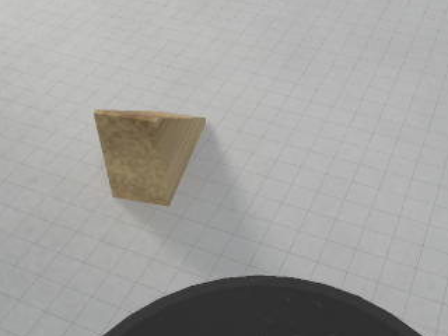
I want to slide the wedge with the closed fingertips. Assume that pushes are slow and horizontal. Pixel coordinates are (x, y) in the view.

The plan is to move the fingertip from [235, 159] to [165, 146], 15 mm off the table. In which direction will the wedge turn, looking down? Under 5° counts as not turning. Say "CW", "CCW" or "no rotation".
no rotation
